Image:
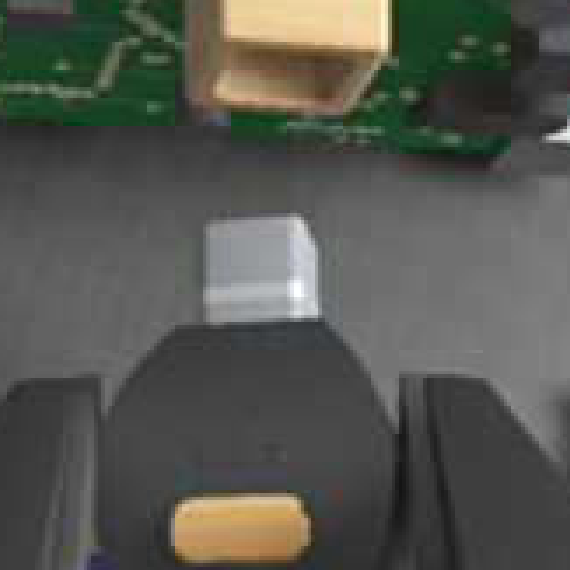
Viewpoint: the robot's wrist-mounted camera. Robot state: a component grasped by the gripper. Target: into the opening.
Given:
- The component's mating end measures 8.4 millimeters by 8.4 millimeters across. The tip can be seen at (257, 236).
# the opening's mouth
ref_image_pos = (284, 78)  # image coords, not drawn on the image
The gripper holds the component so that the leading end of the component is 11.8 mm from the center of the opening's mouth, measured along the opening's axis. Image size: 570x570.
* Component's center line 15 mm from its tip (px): (259, 418)
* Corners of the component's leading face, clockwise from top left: (198, 223), (299, 215), (315, 250), (218, 257)
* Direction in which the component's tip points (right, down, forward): [0.02, -0.96, 0.28]
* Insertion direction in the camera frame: [0.02, -0.96, 0.28]
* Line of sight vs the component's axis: 70°
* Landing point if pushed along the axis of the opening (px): (257, 99)
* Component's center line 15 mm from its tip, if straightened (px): (259, 418)
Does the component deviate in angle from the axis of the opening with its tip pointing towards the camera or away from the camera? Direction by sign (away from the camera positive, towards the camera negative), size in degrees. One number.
0
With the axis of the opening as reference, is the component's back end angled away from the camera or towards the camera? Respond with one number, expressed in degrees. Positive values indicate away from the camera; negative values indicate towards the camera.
0
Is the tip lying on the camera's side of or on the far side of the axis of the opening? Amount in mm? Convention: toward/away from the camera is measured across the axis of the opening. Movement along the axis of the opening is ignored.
Far side, 4.1 mm
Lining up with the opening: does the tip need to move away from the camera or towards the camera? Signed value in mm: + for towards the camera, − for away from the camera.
4.1
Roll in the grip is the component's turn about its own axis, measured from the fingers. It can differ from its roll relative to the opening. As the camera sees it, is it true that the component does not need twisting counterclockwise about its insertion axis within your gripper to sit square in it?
Yes
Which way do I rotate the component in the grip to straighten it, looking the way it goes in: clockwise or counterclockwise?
clockwise
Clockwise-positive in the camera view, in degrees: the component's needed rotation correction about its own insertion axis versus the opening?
24°
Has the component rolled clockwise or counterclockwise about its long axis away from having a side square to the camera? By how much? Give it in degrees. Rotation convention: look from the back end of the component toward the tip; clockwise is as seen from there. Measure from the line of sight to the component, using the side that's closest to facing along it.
Counterclockwise, 10°
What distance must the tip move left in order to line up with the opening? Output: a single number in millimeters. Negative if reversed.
-2.2
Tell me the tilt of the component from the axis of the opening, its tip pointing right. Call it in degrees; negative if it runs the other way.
0
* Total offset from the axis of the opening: 4.6 mm
